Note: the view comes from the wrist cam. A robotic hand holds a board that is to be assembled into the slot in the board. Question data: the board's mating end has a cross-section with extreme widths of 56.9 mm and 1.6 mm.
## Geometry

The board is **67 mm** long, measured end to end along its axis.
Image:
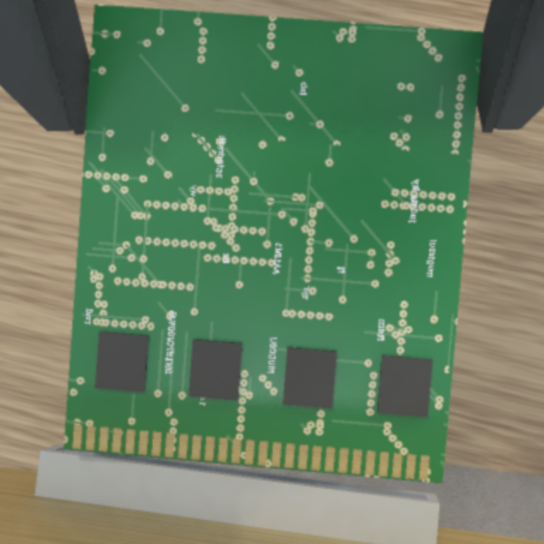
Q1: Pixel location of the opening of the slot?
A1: (236, 472)
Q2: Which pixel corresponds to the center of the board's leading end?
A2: (251, 465)
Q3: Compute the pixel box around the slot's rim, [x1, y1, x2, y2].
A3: [54, 446, 427, 499]
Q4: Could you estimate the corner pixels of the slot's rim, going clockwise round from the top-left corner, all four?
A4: (54, 450), (62, 446), (425, 494), (427, 499)
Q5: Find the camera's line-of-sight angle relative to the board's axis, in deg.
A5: 72°
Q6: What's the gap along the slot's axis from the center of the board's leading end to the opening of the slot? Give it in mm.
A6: 2 mm
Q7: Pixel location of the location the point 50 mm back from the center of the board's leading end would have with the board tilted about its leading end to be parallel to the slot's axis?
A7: (285, 139)
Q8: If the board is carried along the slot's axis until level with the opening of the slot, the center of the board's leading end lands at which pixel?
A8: (250, 480)
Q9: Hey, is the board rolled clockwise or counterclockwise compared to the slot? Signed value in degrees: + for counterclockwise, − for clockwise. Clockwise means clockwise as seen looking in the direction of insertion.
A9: +6
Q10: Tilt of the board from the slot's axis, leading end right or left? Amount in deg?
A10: Right, 1°
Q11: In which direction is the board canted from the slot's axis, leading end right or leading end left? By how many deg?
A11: Right, 1°
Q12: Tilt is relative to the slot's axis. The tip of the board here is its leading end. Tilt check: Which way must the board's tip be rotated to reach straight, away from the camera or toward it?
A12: The tip must be rotated 7° toward the camera.
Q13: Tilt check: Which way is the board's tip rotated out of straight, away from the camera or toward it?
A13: The tip is rotated 7° away from the camera.
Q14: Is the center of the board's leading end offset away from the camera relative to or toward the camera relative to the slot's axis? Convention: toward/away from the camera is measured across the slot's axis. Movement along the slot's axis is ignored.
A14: Toward
